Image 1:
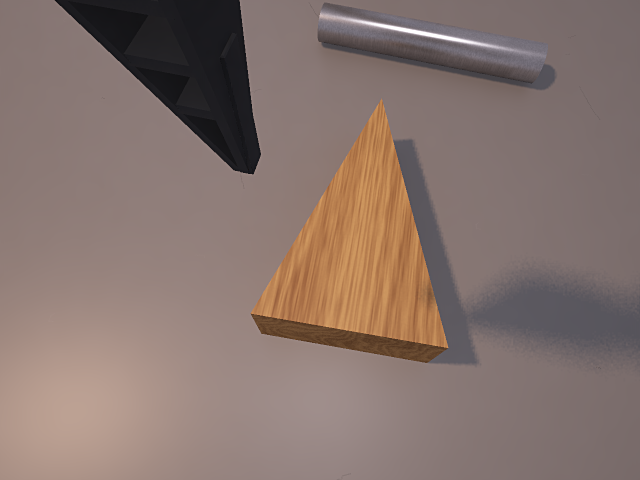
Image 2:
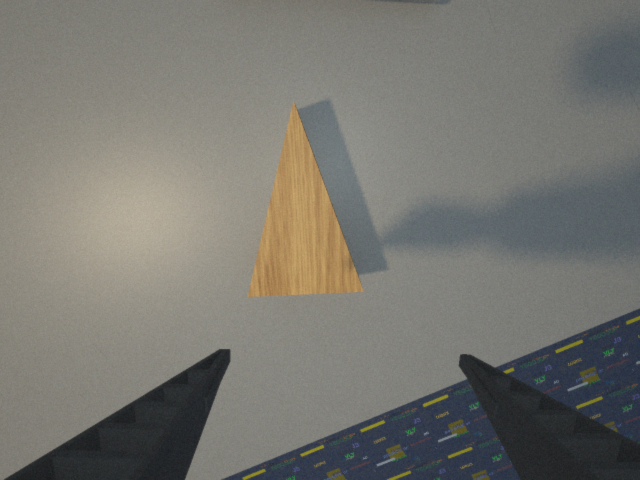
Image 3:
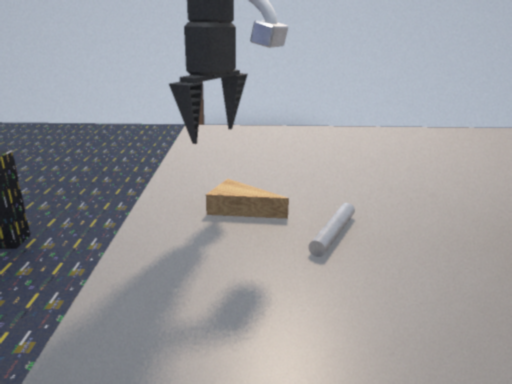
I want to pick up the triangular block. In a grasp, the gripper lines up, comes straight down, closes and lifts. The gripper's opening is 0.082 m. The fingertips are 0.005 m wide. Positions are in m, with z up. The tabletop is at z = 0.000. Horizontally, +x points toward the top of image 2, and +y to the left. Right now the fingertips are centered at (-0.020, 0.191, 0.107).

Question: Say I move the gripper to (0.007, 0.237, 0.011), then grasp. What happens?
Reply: A finger hits the triangular block on the way in.

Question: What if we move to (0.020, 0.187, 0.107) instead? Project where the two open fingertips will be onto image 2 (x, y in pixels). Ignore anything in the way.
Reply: (235, 247) and (482, 252)

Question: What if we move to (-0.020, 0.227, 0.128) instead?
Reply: (91, 393) and (366, 399)
